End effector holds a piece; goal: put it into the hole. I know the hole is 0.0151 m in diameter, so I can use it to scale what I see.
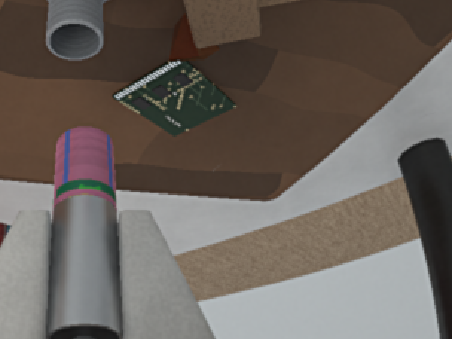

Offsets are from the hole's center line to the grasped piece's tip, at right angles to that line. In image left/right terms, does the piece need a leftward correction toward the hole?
Yes
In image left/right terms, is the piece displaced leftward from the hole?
No
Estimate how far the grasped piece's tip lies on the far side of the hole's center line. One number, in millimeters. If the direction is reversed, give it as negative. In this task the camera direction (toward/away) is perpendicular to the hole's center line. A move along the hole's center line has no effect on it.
-0.2
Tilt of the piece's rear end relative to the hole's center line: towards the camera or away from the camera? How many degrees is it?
13 degrees towards
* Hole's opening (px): (74, 41)
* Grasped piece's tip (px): (84, 146)
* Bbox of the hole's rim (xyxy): [49, 23, 99, 58]
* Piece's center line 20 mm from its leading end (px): (84, 210)
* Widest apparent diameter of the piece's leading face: 57 px
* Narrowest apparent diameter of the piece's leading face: 40 px
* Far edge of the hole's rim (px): (74, 58)
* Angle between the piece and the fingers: 13 degrees
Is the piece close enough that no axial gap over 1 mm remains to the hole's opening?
No
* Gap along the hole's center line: 37.1 mm
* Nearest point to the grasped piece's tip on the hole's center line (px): (72, 146)
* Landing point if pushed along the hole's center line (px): (84, 41)
